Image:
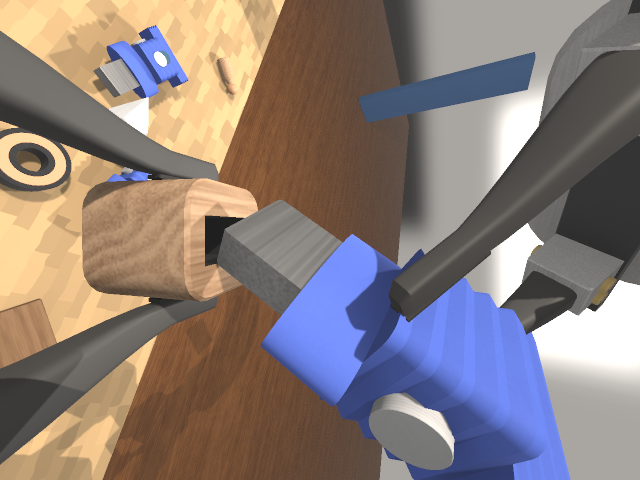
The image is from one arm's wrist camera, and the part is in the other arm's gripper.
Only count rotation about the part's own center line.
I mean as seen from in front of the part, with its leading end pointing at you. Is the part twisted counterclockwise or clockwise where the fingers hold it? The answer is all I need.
counterclockwise

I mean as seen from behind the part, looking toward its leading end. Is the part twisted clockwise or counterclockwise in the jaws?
clockwise

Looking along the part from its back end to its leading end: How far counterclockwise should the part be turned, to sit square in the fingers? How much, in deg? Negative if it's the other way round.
29
